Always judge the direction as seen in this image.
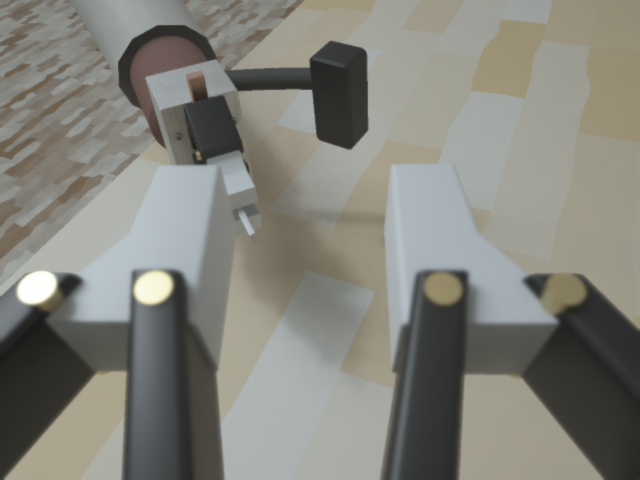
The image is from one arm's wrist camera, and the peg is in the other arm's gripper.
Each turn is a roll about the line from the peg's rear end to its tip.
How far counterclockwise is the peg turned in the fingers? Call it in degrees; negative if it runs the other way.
12
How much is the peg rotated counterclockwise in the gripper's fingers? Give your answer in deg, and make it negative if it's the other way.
12
